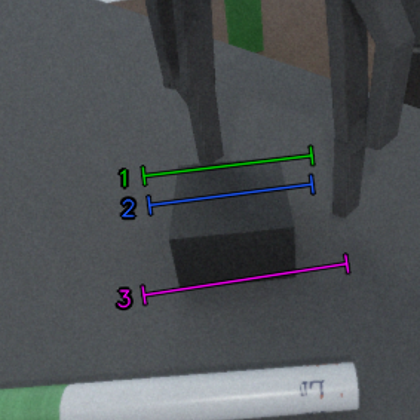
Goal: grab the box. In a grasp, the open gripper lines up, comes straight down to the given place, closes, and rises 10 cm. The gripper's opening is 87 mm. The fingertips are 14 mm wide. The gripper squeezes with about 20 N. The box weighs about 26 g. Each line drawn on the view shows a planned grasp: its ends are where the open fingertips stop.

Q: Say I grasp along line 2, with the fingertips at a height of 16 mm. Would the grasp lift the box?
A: Yes
